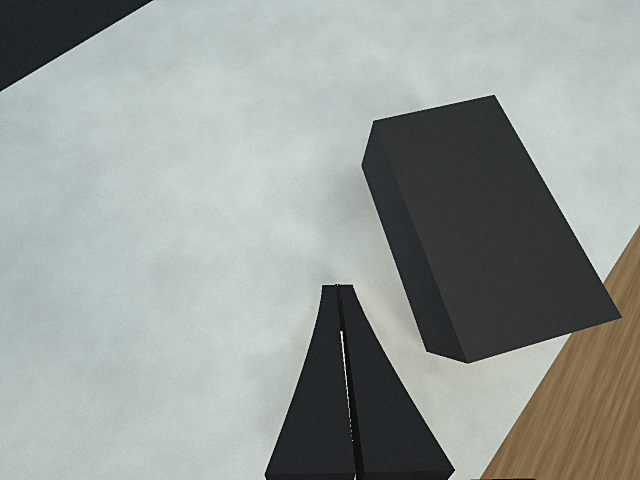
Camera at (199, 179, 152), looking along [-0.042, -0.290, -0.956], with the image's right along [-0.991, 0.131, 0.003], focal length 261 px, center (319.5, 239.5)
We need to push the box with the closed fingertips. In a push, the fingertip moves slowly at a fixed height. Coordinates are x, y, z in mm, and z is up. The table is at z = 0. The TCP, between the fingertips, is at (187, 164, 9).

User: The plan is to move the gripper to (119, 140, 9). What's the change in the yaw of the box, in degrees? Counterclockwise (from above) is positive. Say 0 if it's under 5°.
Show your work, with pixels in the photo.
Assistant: The push goes from (337, 288) to (446, 232).
In the photo, it goes mostly right.
The center of mass is at (460, 223). Projected to the push's height, it's at (450, 230).
The push's line passes through the center of mass.
Pushing right, through the center of mass, slides it with almost no turn.
Answer: 0

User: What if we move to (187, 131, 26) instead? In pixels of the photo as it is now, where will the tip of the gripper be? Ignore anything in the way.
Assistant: (329, 221)

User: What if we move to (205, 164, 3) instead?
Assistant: (305, 294)

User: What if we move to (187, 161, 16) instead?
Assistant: (337, 280)

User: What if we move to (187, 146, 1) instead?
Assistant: (331, 259)
